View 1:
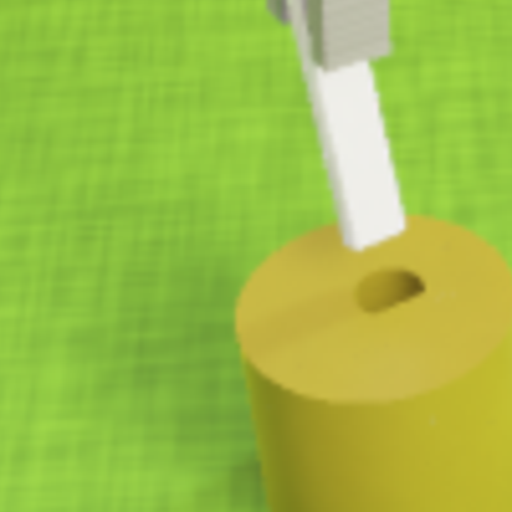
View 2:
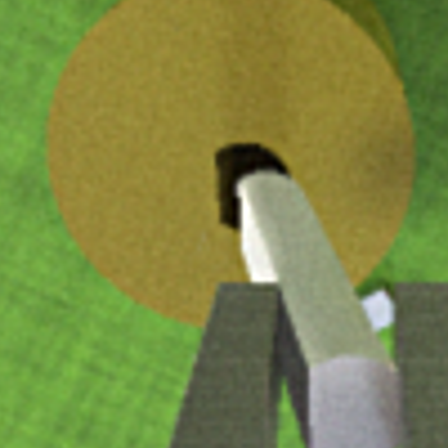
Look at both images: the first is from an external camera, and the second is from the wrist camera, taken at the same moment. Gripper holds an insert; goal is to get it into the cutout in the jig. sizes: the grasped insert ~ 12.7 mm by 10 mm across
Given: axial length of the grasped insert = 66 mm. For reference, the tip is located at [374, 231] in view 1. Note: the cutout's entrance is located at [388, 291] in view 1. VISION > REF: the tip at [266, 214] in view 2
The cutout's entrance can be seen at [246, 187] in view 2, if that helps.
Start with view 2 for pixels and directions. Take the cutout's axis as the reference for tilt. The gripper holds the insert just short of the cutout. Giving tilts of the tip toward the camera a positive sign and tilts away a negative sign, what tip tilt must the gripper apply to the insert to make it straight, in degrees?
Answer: +3°
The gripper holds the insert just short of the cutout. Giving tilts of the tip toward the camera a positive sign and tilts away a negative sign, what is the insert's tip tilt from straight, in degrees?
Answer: -3°
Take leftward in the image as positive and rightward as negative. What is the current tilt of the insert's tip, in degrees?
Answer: 10°
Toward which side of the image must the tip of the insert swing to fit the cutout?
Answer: Right
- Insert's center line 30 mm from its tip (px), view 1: [344, 103]
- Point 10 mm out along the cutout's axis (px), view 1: [383, 253]
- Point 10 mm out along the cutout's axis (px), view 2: [241, 207]
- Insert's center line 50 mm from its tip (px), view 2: [320, 349]
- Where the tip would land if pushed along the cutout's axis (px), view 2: [270, 188]
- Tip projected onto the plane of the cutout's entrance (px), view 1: [381, 280]
